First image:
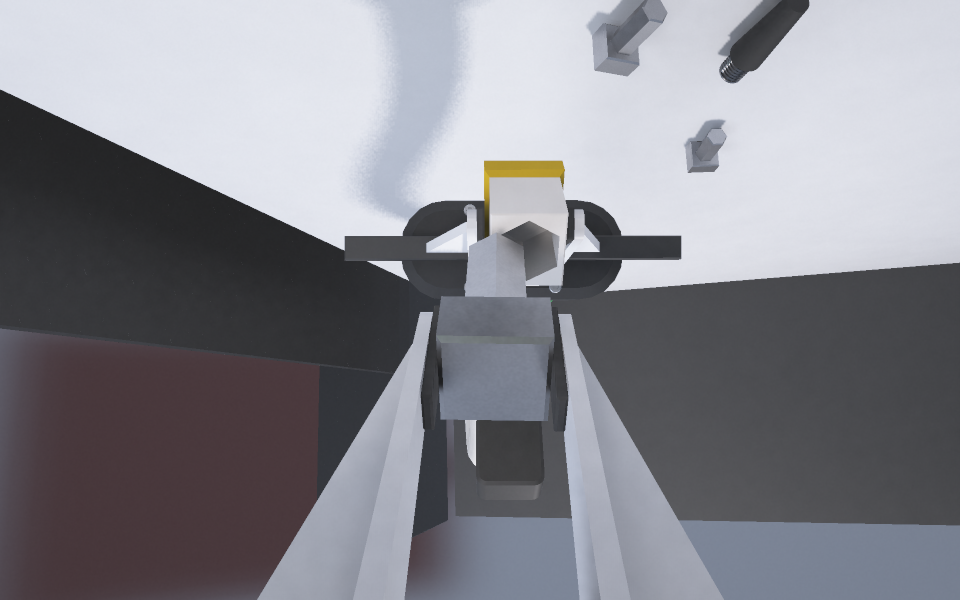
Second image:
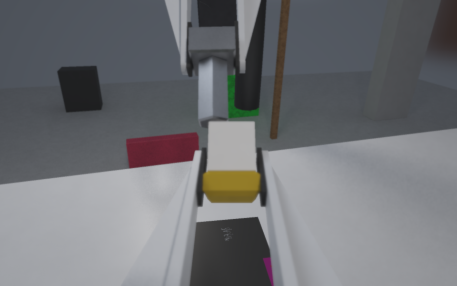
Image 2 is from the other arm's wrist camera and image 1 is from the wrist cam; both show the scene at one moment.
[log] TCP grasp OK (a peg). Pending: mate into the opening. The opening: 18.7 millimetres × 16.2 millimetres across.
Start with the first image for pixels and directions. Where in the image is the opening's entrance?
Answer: x=527, y=251

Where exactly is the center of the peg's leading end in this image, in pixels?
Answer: x=496, y=257

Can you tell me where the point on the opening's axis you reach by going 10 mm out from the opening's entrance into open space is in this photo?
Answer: x=530, y=272

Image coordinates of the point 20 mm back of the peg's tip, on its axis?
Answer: x=495, y=302

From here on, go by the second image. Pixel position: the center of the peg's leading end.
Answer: x=213, y=124

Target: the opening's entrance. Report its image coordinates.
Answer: x=231, y=130

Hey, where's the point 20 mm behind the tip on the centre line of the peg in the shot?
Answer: x=213, y=86

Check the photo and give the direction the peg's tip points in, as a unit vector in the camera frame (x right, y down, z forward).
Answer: [0.03, 0.94, -0.33]

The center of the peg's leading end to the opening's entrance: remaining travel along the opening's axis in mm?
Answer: 3.2 mm

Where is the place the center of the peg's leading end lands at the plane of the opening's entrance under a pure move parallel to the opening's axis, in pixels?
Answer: x=213, y=130

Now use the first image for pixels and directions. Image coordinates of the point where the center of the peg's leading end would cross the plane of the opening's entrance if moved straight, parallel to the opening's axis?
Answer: x=495, y=251

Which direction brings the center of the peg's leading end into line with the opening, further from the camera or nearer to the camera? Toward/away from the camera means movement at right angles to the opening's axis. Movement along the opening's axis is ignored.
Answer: further

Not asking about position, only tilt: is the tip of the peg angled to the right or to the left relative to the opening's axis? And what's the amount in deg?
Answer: right, 1.4°

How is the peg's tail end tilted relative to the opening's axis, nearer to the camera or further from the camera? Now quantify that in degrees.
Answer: nearer, 0.6°

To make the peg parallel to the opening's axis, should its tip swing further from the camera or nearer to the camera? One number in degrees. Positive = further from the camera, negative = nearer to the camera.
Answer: -0.6

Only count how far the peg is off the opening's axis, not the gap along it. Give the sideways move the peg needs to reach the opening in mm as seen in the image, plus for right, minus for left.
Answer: +8.4 mm

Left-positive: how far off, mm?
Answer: 8.4 mm

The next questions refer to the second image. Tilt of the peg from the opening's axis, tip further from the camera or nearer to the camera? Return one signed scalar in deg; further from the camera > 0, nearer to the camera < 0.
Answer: -0.5
